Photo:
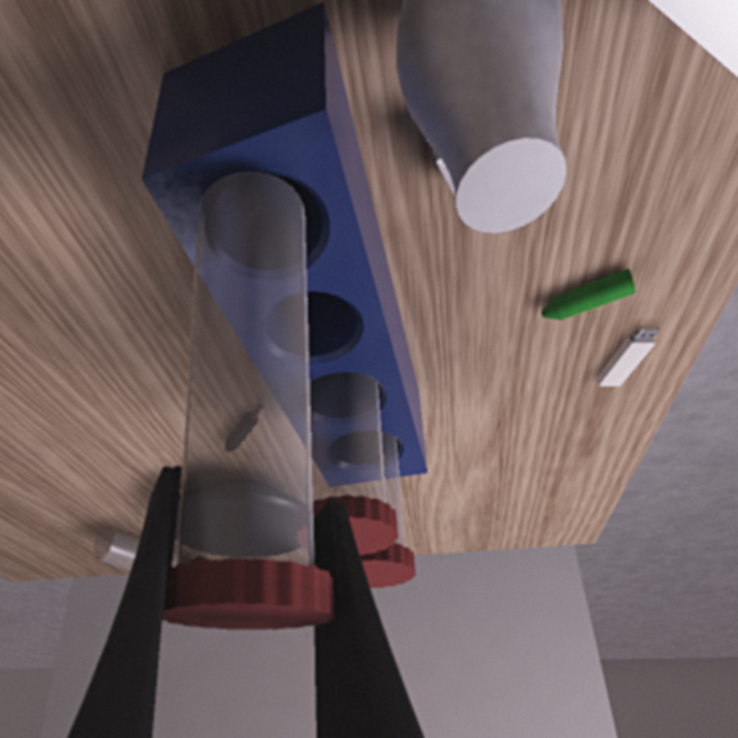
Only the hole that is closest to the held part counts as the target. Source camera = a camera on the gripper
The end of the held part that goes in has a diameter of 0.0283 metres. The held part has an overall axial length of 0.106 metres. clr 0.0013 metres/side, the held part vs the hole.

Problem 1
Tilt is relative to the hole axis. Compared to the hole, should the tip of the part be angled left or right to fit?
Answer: Right.
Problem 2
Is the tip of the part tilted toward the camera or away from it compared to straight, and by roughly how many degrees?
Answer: Toward the camera, 6°
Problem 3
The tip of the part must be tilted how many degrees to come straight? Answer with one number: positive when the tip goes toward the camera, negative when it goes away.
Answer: -6°
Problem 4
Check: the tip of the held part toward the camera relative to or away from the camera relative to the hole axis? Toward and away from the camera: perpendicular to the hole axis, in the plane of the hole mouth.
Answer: Toward
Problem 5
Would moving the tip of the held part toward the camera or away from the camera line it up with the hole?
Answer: Away
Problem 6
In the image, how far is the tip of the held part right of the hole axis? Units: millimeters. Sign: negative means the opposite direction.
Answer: -5
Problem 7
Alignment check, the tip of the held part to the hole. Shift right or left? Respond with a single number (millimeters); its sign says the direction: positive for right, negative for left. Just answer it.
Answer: +5
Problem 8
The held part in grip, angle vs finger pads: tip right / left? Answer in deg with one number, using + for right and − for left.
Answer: -4
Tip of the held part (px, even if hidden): (251, 215)
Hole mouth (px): (267, 231)
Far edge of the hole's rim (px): (263, 275)
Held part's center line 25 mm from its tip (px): (250, 291)
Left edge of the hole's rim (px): (211, 227)
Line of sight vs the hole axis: 39°
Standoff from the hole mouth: 2 mm
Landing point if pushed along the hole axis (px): (251, 211)
